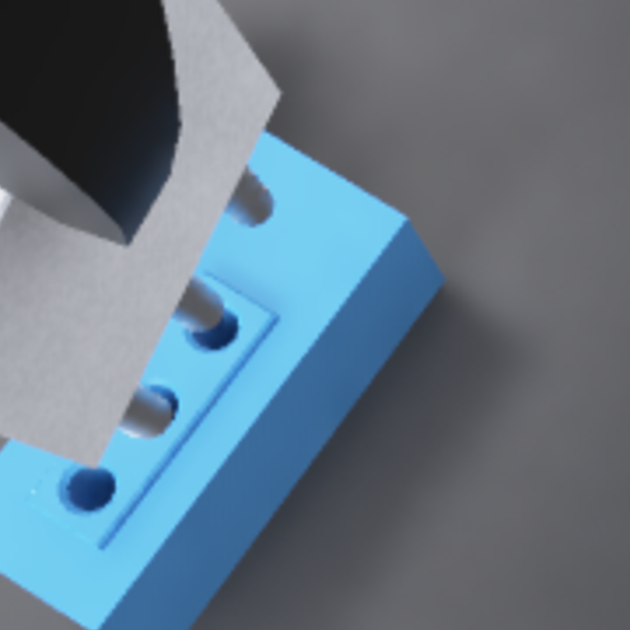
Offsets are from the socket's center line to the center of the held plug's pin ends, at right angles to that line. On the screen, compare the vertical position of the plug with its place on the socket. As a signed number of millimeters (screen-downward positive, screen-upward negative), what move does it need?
+3 mm

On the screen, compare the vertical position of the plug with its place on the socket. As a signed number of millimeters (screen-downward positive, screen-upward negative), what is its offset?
-3 mm

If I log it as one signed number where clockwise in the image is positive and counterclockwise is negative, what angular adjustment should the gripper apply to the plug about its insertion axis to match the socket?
11°

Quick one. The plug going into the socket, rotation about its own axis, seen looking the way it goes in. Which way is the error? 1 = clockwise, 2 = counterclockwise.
2

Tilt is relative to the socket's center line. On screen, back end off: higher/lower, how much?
Lower, 4°

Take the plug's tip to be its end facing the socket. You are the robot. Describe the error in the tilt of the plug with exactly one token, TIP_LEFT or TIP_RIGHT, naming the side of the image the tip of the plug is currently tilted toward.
TIP_LEFT

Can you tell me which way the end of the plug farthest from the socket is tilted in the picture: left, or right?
Right

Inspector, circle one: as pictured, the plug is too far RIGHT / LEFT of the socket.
Right
